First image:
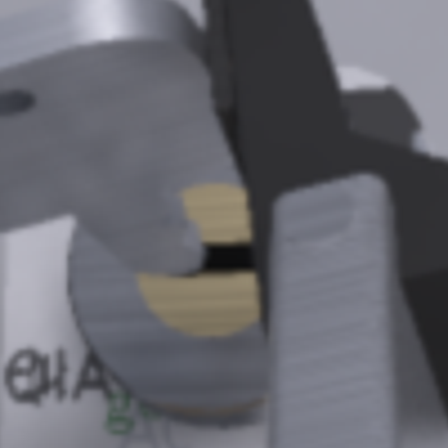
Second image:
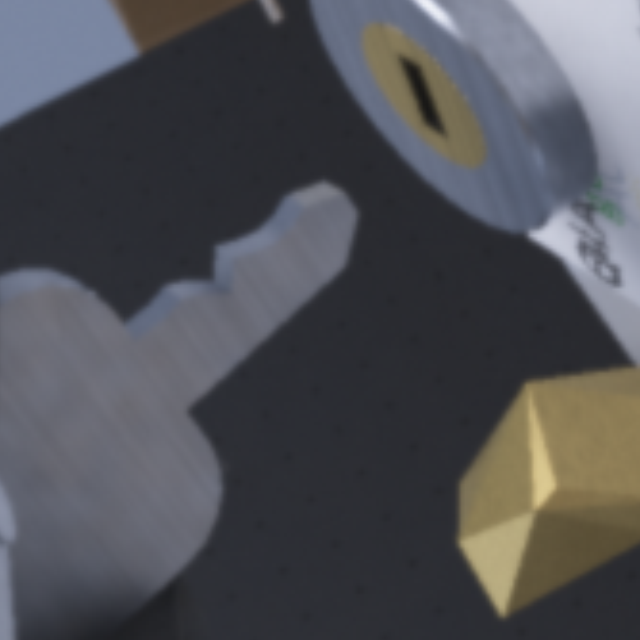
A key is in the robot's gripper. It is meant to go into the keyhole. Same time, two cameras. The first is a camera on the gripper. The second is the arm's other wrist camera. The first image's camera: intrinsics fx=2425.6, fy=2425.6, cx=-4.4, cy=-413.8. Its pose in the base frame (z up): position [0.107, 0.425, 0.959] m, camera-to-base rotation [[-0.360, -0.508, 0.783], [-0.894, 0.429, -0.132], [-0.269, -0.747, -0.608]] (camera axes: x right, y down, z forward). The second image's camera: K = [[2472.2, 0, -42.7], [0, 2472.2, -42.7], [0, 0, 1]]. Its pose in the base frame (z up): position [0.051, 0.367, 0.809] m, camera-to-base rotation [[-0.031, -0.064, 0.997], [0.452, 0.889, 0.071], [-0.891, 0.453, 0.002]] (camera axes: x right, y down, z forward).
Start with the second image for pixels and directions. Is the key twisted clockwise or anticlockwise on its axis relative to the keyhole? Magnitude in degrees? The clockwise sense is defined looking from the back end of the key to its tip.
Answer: anticlockwise, 10.6 degrees

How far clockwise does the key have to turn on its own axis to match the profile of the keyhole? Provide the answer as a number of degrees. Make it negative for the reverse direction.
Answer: 10.6

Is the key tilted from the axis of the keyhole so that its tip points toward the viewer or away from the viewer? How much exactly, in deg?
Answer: toward, 3.3 degrees

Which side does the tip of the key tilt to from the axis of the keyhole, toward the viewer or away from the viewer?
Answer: toward
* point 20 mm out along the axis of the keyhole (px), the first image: (156, 181)

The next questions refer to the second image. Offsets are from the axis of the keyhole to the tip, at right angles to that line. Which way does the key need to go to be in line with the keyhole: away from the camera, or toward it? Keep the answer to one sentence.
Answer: It needs to go away from the camera.

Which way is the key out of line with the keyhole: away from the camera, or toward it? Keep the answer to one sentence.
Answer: It is out of line toward the camera.
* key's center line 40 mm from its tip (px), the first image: (6, 81)
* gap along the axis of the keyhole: 10.8 mm

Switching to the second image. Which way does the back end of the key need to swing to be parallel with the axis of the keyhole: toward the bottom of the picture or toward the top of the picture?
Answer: up

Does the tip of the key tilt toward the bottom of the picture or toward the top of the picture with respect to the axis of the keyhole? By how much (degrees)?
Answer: up, 3.4 degrees
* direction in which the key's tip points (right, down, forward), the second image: [0.75, -0.63, 0.19]
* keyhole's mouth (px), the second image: (423, 95)
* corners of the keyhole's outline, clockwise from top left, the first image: (167, 245), (254, 239), (255, 273), (167, 278)
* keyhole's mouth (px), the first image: (211, 259)
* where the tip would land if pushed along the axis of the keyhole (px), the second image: (450, 111)
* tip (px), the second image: (341, 198)
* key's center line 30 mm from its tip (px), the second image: (35, 473)
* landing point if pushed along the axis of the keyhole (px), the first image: (212, 296)
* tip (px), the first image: (184, 257)
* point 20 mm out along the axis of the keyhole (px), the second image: (220, 255)

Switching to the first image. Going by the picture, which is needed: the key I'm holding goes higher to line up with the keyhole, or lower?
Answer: higher

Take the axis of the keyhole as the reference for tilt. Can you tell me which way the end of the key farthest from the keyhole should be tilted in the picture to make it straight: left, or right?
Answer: Right

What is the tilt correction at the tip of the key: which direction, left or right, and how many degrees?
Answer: Left, 4.8°
